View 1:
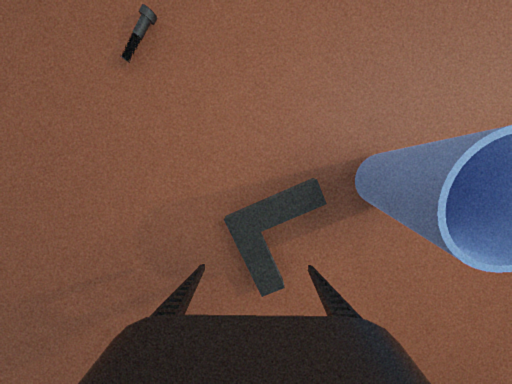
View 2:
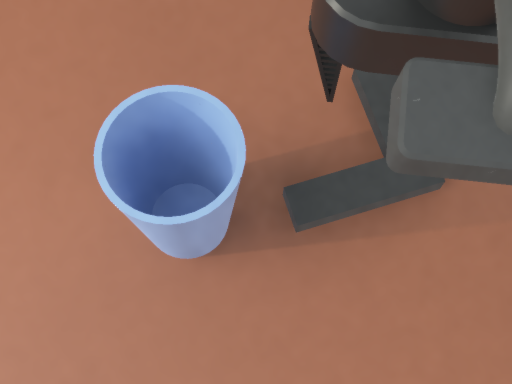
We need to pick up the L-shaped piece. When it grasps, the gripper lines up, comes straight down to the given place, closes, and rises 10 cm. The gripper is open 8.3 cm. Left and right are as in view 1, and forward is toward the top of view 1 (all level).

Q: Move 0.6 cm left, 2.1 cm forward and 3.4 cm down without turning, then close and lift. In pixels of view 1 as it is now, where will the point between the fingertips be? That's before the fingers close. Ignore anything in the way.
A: (250, 227)

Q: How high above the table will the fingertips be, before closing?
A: 0.7 cm

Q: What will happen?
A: It's held firmly, and lifts cleanly.
